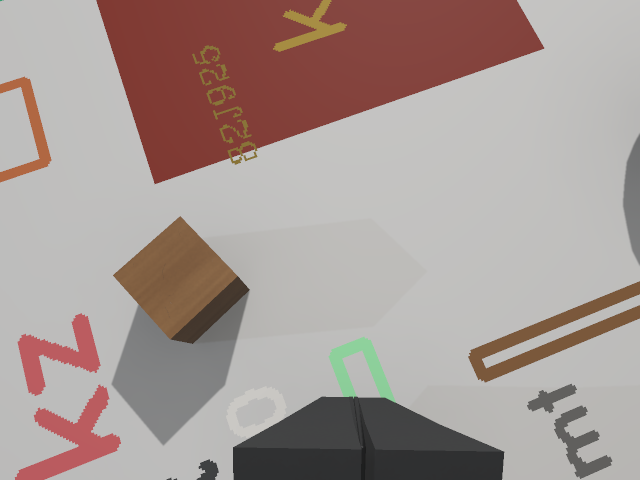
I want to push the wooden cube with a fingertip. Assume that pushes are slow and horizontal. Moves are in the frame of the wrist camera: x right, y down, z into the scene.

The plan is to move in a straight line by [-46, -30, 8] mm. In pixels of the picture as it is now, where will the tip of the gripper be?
[200, 314]

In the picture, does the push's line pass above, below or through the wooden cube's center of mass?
Below it

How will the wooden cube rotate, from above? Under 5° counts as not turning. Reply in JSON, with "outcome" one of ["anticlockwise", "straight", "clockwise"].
{"outcome": "clockwise"}

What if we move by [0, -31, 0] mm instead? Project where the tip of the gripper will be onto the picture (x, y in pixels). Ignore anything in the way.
[352, 314]
